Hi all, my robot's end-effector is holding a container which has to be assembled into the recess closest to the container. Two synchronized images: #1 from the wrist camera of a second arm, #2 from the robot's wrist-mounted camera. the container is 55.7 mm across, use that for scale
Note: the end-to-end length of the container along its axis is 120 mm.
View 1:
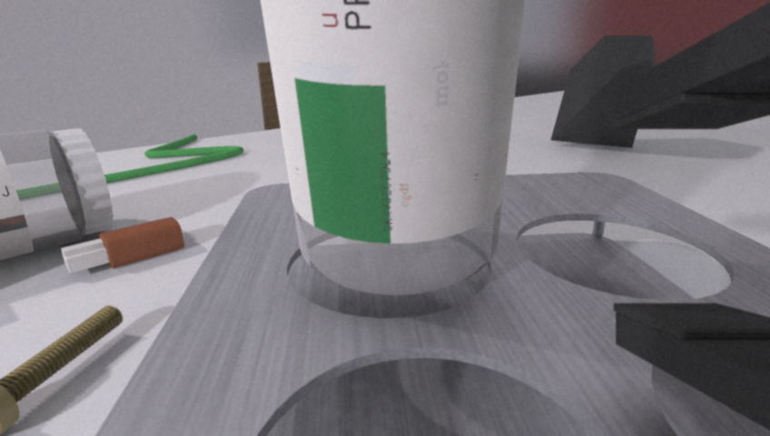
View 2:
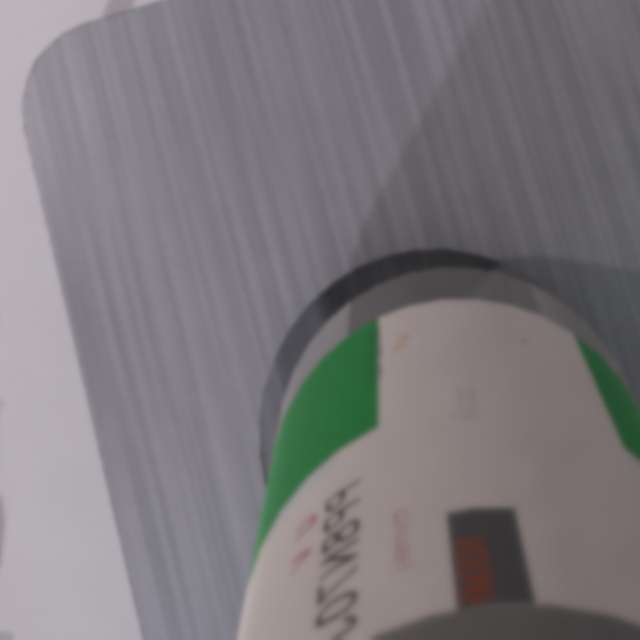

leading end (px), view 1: (398, 236)
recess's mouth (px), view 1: (388, 260)
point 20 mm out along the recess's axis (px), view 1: (388, 195)
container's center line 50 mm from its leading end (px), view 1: (393, 54)
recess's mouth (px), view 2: (438, 435)
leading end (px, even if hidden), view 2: (456, 442)
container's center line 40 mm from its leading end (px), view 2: (479, 599)
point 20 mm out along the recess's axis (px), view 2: (444, 478)
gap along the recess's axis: 7.3 mm
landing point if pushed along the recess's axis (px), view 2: (454, 428)
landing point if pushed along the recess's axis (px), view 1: (398, 259)
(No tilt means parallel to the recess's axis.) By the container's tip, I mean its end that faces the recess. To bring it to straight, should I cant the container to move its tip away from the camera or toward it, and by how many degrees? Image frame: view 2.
Tip away from the camera, 8.8°
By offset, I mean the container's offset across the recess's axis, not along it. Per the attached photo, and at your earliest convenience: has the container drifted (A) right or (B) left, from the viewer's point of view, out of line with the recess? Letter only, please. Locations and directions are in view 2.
A
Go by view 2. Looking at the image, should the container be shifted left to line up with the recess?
Yes
